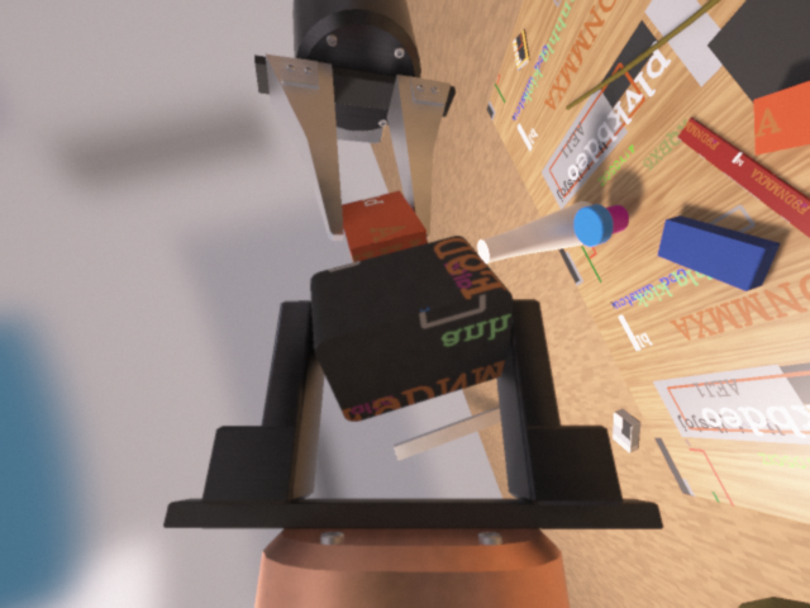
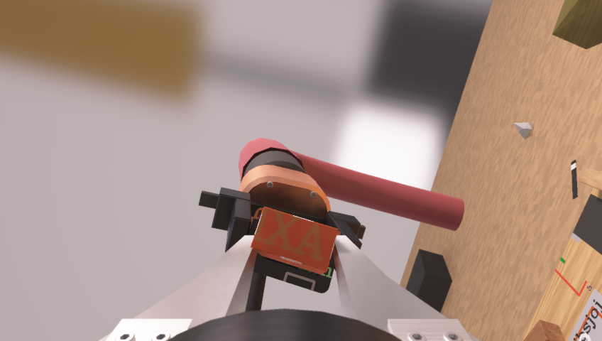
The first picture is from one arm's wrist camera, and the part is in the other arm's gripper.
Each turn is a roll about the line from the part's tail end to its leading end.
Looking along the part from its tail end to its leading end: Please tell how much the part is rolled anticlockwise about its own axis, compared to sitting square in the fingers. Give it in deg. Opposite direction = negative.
-17

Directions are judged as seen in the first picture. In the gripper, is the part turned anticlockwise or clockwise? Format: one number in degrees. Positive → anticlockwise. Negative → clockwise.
17

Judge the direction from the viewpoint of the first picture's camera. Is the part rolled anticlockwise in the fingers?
Yes
